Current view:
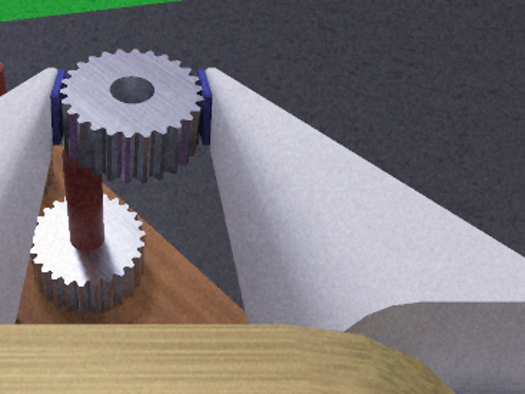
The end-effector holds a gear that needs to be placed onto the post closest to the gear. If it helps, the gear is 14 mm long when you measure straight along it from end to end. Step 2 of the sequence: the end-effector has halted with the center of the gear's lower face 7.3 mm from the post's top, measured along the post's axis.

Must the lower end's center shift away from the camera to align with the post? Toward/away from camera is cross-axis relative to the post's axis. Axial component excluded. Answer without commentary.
yes

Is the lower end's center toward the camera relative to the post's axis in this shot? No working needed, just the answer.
yes

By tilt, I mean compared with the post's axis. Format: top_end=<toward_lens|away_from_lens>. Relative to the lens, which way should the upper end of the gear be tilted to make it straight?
top_end=toward_lens

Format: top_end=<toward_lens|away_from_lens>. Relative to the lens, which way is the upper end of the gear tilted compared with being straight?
top_end=away_from_lens

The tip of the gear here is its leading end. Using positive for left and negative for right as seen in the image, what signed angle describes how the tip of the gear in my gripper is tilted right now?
2°

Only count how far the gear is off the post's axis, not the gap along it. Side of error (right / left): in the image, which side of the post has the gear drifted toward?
Right

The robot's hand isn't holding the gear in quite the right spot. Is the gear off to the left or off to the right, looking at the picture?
It's off to the right.
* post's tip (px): (81, 150)
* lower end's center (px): (130, 134)
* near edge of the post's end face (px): (81, 161)
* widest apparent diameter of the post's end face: 30 px
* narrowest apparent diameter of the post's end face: 21 px
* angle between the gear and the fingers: 73°
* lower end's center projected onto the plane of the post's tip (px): (130, 155)
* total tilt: 2°
